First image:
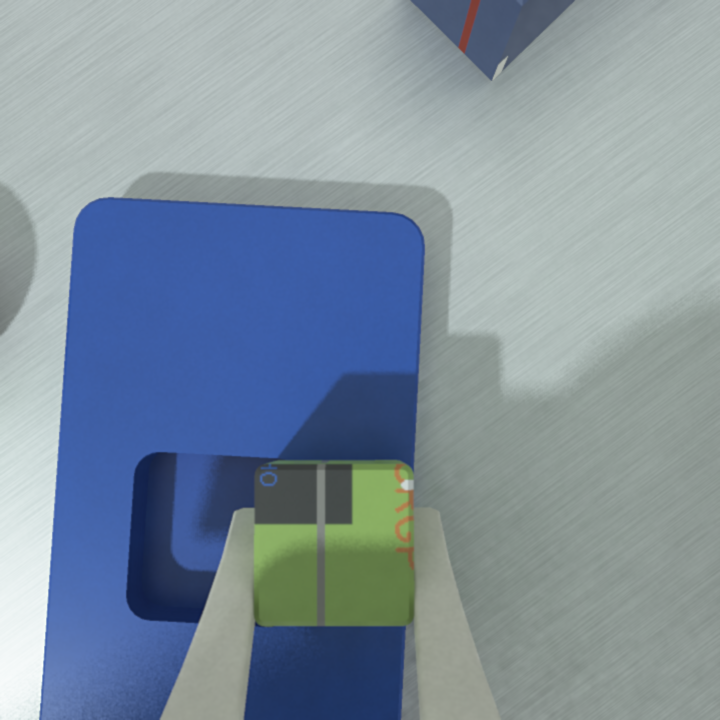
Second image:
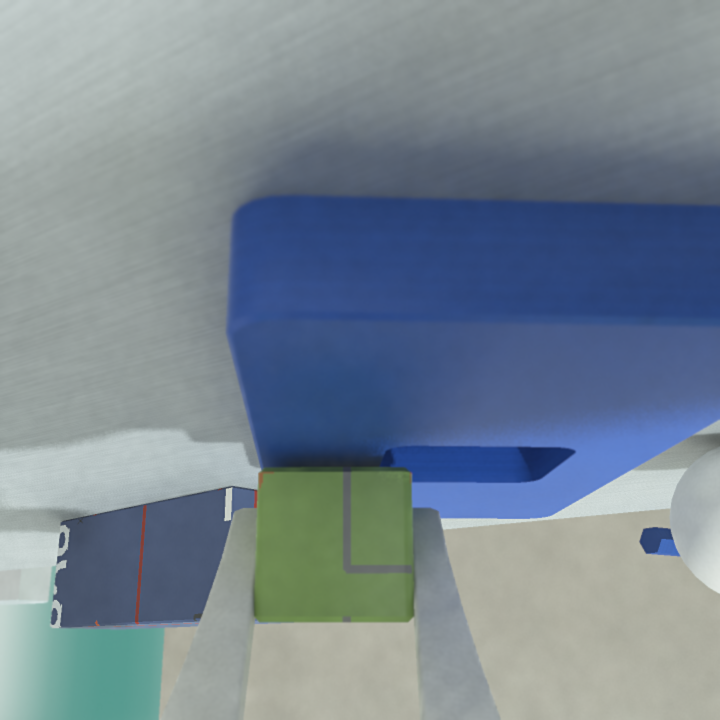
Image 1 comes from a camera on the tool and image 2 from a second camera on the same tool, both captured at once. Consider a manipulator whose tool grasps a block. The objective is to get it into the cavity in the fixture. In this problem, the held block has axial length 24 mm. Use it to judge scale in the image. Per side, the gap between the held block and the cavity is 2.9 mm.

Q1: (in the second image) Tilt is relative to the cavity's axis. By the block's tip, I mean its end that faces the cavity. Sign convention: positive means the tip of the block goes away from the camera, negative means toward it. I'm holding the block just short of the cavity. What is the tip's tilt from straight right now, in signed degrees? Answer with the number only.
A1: -2.2
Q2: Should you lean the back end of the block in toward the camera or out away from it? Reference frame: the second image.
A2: toward
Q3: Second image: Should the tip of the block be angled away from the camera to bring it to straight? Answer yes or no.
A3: yes
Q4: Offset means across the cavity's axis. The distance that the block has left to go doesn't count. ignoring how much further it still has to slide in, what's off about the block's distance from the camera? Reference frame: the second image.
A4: it's too far
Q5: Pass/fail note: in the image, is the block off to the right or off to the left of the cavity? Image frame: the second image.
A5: Off to the left
